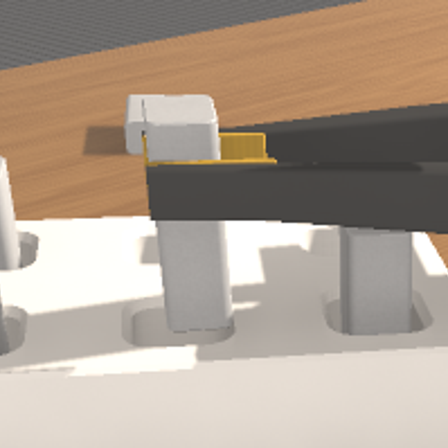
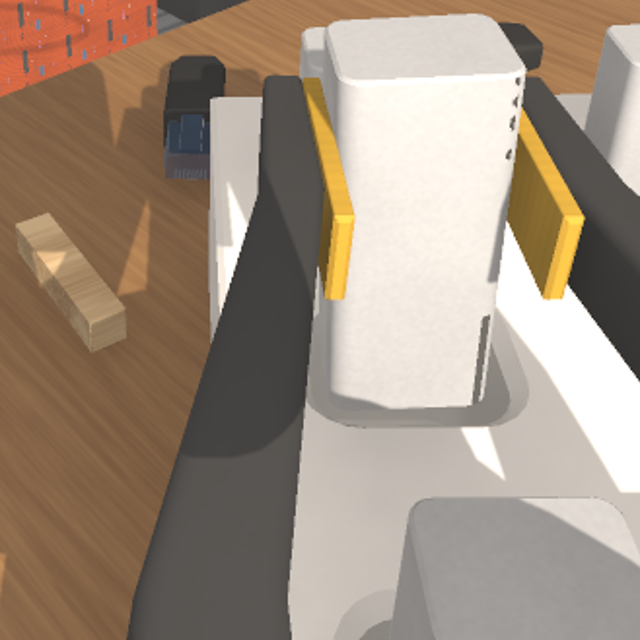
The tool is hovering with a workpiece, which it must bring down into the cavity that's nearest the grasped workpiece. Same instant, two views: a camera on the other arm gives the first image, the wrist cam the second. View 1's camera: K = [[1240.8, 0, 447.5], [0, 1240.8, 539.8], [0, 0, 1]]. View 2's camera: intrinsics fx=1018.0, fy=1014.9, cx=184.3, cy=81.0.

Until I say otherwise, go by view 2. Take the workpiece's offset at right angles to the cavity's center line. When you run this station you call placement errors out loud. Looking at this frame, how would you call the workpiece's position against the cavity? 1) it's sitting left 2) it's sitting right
1
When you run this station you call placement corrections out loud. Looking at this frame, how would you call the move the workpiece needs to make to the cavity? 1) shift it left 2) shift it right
2
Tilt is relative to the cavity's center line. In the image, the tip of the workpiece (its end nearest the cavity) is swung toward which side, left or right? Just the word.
right
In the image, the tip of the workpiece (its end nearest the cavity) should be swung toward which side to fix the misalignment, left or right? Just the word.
left
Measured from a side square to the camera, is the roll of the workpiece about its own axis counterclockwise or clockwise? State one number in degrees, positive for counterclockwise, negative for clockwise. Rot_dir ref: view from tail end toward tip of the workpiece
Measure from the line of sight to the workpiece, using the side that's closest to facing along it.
14.0
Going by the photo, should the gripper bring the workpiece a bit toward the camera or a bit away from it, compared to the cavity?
A bit away from the camera, 5.0 mm.
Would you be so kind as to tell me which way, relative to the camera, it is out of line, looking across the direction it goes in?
Toward the camera
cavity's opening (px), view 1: [177, 319]
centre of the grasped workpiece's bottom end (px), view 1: [198, 312]
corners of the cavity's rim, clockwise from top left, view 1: [130, 300], [220, 296], [227, 339], [131, 345]
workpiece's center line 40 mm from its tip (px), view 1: [181, 133]
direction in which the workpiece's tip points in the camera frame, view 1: [-0.03, 0.81, 0.58]
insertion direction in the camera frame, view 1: [-0.03, 0.84, 0.55]
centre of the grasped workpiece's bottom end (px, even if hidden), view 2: [397, 366]
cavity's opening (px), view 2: [404, 352]
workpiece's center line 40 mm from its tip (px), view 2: [417, 87]
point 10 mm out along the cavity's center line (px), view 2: [412, 293]
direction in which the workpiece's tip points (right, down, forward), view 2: [0.05, 0.87, 0.49]
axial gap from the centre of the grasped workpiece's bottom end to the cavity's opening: 2.2 mm
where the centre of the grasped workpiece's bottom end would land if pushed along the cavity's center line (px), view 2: [395, 379]
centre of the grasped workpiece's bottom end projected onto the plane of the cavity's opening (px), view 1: [199, 322]
